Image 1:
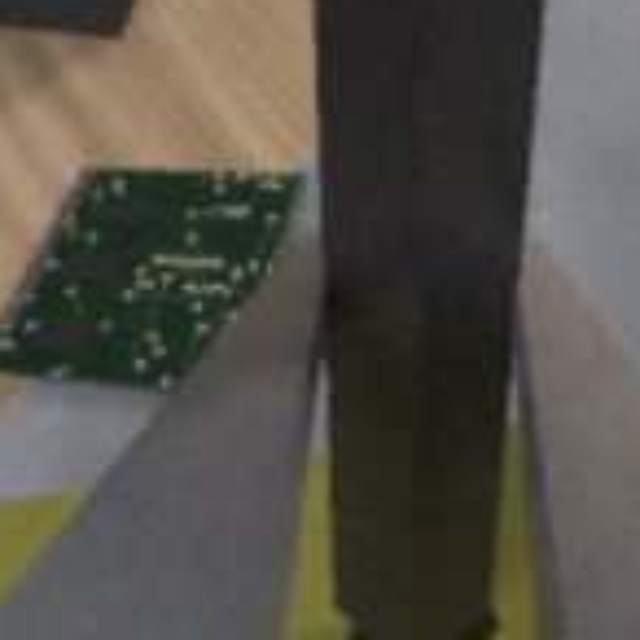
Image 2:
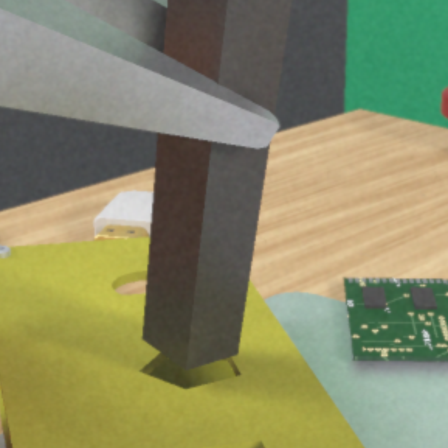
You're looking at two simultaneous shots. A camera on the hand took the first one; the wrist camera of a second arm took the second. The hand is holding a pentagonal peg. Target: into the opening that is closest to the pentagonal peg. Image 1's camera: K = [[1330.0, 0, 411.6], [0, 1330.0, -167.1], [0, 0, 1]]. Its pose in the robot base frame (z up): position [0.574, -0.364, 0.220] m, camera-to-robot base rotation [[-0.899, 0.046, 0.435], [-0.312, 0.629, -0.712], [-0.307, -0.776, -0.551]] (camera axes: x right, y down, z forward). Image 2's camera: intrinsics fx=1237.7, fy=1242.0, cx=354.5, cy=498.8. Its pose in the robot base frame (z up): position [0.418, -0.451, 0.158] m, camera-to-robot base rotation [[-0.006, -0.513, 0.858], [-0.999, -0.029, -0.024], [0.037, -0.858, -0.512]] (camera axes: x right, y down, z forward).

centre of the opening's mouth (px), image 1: (421,610)
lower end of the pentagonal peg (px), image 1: (412,585)
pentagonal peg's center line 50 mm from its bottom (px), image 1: (419,330)
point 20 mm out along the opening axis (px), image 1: (370,534)
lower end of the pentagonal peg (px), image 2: (191,338)
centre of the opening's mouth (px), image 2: (191,366)
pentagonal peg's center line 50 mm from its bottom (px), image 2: (216,120)
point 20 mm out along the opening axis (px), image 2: (188,273)
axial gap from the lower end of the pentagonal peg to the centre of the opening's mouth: 7 mm
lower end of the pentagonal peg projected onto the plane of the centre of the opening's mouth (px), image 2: (192,368)
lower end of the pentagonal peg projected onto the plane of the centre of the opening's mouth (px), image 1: (428,609)
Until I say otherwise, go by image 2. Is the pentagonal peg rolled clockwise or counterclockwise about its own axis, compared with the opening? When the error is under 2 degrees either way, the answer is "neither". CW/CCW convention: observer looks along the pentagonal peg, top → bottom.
neither
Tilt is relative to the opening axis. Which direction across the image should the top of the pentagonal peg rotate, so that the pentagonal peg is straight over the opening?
Left
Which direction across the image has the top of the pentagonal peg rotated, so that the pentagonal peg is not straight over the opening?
Right
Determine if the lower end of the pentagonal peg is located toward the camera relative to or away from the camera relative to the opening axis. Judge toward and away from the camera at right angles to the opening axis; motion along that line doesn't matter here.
toward
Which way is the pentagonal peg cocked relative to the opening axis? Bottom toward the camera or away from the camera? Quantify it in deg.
away, 18 degrees
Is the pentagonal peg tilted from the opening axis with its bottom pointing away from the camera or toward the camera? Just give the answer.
away
